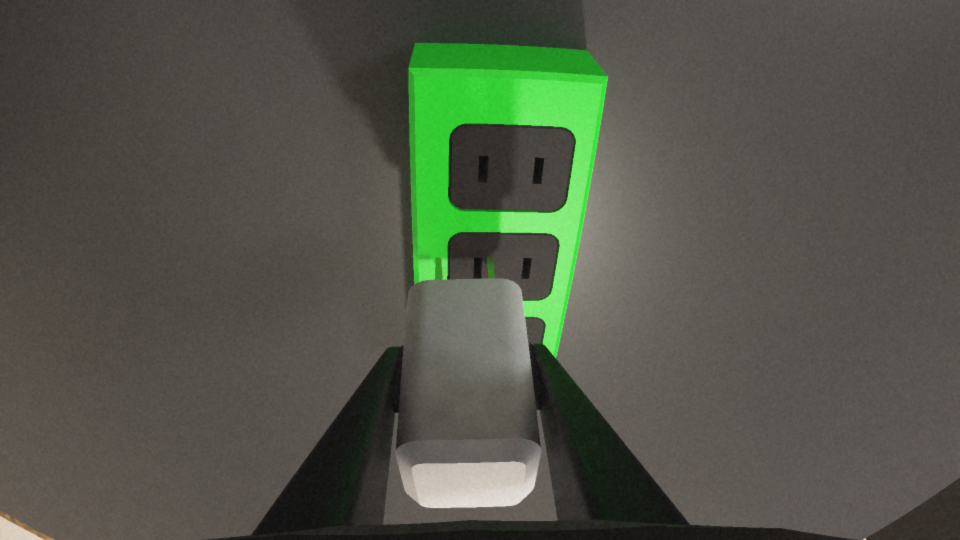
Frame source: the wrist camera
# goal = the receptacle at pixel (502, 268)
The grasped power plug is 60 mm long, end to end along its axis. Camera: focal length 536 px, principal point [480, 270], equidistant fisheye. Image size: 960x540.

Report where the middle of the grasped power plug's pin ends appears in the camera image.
[464, 265]
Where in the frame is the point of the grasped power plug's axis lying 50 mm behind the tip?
[468, 439]
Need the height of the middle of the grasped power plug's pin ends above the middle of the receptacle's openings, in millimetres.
2 mm
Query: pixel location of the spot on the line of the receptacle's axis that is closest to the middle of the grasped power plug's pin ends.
[502, 274]
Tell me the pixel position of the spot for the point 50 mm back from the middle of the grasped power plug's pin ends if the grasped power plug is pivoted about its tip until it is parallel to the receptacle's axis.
[470, 434]
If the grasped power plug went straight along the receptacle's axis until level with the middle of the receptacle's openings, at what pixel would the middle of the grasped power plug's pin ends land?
[464, 259]
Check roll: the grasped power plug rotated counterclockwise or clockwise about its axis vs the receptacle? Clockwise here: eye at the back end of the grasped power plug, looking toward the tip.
Counterclockwise
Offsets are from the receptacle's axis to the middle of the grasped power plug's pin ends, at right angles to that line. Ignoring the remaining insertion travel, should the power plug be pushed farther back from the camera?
Yes.
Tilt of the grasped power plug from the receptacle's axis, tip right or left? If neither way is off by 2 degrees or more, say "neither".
neither
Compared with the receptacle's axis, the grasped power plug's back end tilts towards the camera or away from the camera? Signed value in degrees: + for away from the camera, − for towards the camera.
2
